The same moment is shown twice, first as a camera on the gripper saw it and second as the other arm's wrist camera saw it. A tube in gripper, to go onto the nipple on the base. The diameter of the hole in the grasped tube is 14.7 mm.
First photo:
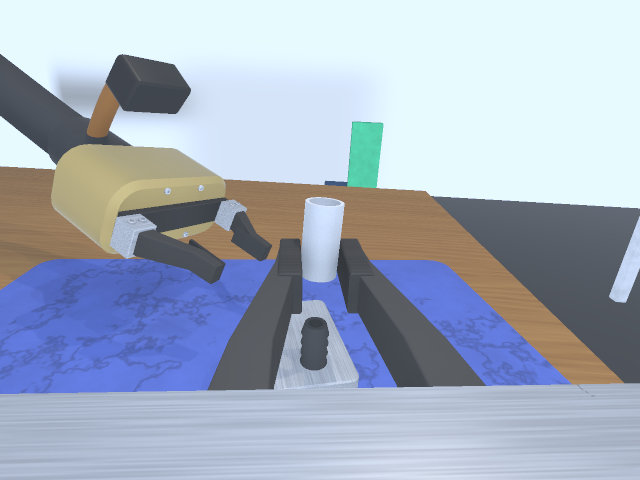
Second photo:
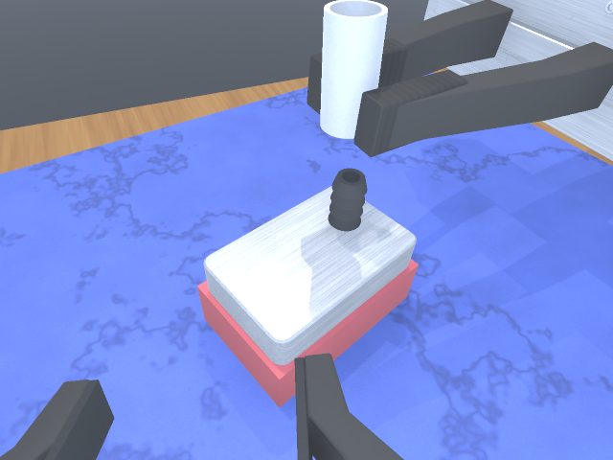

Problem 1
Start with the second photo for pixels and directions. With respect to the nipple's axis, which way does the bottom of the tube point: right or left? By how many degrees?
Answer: right, 2.6 deg

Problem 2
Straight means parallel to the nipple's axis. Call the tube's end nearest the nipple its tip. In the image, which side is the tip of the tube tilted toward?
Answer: Right

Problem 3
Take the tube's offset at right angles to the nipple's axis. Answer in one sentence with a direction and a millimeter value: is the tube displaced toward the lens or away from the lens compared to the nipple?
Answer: It is displaced 3.8 mm toward the lens.

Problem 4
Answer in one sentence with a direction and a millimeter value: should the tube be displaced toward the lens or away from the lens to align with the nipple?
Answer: It should be displaced 3.8 mm away from the lens.

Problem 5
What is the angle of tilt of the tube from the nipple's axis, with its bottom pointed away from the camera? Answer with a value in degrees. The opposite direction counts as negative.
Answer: -0.8
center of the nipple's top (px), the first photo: (315, 323)
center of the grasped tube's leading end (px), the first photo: (317, 274)
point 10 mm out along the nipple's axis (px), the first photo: (316, 305)
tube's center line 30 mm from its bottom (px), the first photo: (323, 216)
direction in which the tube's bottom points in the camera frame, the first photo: [-0.08, 0.95, 0.32]
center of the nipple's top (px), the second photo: (351, 176)
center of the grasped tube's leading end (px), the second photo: (346, 125)
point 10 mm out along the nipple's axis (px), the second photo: (354, 155)
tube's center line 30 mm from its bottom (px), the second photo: (353, 33)
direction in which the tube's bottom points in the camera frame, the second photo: [0.00, 0.72, 0.69]
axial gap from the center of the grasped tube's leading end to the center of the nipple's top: 24.4 mm
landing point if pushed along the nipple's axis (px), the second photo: (339, 181)
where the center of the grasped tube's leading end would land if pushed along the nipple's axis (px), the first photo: (315, 316)

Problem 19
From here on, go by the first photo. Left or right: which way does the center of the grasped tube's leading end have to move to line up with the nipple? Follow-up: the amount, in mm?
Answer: right, 0.4 mm

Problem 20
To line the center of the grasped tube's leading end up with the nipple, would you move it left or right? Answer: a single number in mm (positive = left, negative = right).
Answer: -0.4
